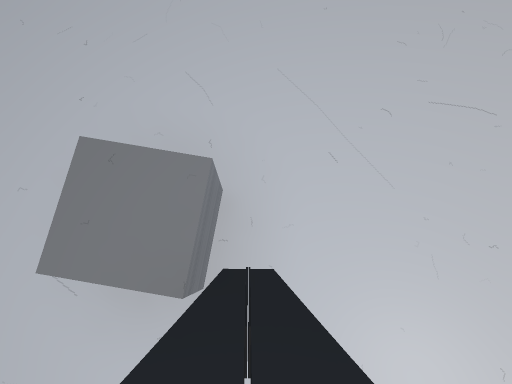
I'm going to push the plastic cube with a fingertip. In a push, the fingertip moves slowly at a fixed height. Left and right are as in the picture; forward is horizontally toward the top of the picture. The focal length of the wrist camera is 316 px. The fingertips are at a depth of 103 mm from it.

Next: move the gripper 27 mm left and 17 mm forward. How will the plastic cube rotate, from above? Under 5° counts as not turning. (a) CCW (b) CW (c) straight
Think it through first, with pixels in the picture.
The push goes from [248, 287] to [168, 235].
In the picture, it goes mostly left.
The center of mass is at [149, 222]. Projected to the push's height, it's at [136, 216].
The push's line passes through the center of mass.
Pushing left, through the center of mass, slides it with almost no turn.
Answer: c

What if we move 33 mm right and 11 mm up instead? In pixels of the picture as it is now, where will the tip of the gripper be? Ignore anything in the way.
[361, 289]

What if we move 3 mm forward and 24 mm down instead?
[248, 276]

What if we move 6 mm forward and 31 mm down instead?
[248, 268]

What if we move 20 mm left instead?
[186, 287]

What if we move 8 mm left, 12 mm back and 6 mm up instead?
[221, 331]

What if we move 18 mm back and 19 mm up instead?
[247, 364]
